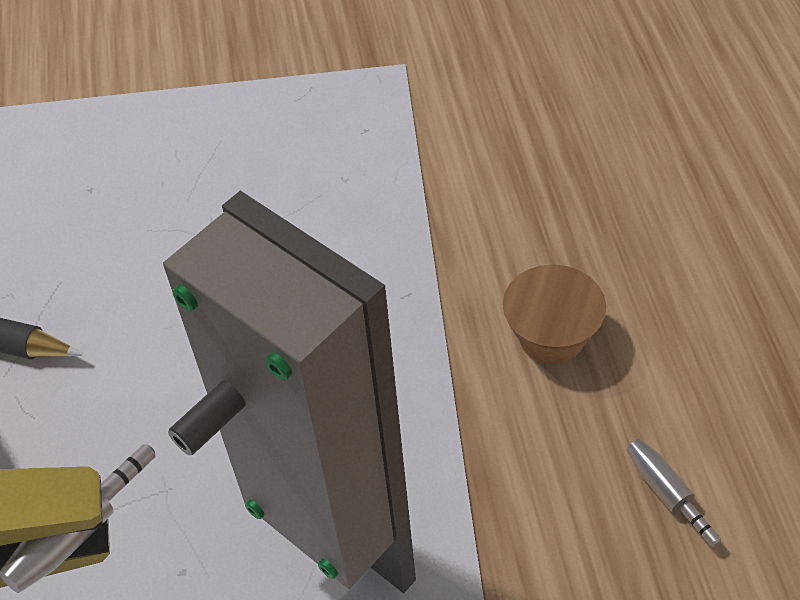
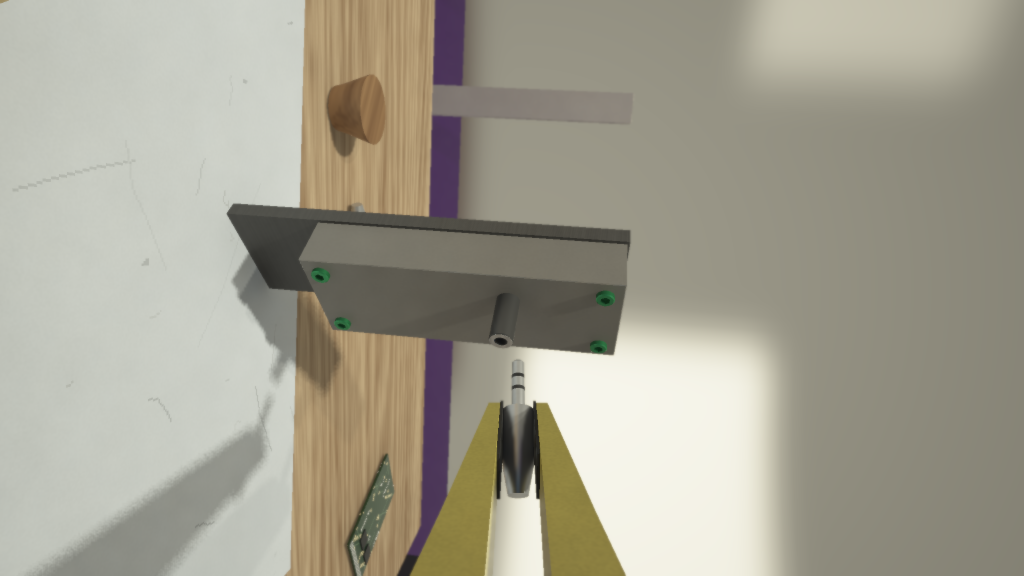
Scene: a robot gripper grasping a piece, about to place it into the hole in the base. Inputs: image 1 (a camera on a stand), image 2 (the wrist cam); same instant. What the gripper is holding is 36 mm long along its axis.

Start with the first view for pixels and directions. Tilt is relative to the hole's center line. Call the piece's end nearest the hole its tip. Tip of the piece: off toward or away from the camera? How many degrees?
Away, 9°
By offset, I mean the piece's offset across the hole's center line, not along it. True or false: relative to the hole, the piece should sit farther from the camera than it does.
True
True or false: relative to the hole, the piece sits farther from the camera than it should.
False
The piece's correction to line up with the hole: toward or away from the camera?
Away
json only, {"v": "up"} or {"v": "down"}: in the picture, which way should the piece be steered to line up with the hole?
{"v": "down"}
